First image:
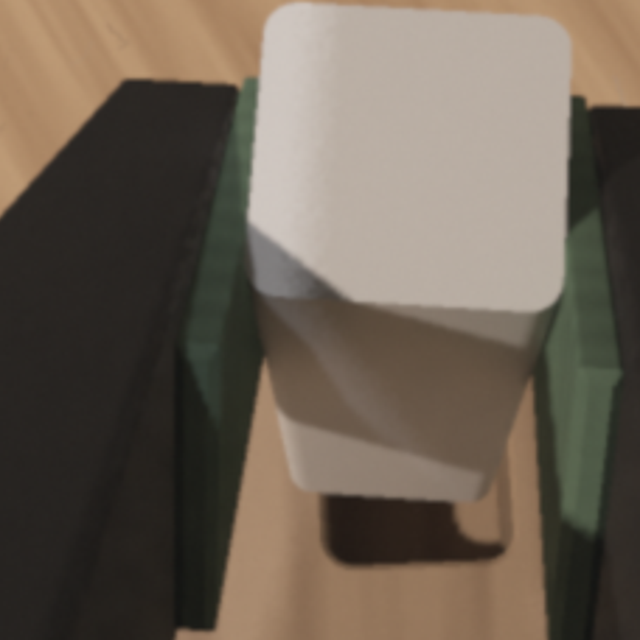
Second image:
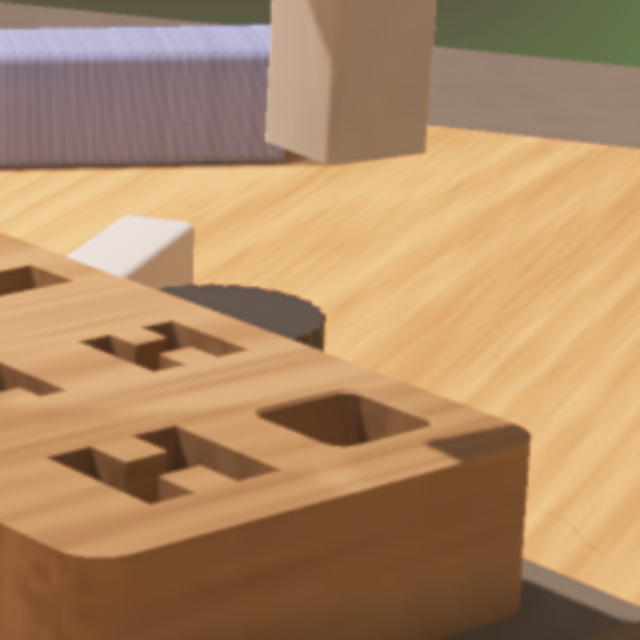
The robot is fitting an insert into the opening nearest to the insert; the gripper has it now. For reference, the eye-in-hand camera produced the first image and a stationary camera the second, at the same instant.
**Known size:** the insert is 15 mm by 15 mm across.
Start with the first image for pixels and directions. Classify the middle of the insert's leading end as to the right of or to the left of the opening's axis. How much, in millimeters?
left, 2.1 mm

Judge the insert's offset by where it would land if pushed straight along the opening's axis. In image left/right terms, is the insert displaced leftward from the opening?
Yes

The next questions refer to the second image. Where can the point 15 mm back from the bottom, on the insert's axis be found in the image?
(352, 24)

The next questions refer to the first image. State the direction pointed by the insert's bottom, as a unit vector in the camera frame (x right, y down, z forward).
[0.03, 0.30, 0.95]

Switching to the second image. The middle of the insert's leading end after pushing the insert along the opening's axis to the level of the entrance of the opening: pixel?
(333, 412)

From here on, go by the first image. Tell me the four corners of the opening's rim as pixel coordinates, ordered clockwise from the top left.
(319, 381), (503, 373), (515, 558), (326, 566)

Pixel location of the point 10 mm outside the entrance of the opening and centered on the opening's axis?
(418, 450)

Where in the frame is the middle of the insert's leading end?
(395, 398)

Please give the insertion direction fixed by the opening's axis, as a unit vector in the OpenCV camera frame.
[0.03, 0.29, 0.96]

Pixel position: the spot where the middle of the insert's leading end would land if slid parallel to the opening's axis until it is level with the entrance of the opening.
(392, 470)

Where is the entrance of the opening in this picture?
(416, 468)

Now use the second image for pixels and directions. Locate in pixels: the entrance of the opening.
(344, 417)

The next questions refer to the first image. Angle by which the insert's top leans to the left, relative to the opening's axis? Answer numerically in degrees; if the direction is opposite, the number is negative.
0

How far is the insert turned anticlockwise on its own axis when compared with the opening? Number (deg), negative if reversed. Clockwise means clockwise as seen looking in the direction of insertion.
-6

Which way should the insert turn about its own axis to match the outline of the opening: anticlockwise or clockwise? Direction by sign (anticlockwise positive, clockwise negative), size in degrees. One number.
6

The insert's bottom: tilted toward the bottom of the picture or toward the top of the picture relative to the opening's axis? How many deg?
down, 1°

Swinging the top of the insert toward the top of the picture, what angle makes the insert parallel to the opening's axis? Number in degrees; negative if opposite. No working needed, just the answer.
-1

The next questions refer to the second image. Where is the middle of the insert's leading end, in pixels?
(345, 146)

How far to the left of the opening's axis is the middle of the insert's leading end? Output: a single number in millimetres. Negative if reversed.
1.5

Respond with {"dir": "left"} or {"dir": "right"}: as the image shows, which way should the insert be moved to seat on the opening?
{"dir": "right"}

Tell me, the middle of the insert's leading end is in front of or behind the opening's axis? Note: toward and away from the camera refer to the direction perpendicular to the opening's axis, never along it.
behind

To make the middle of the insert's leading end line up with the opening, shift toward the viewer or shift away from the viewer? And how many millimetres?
toward, 1.5 mm
